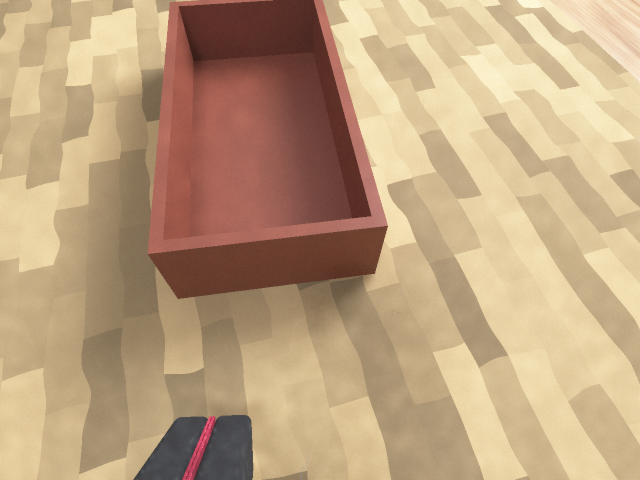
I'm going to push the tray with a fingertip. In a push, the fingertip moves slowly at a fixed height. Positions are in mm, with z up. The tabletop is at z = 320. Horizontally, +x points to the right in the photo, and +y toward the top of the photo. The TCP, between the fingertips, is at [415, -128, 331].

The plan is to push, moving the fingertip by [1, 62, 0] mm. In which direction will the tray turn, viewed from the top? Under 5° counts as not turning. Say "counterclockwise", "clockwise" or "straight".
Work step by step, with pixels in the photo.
The push goes from [213, 446] to [244, 241].
In the photo, it goes mostly up.
The center of mass is at [261, 130].
The push's line passes through the center of mass.
Pushing up, through the center of mass, slides it with almost no turn.
Answer: straight
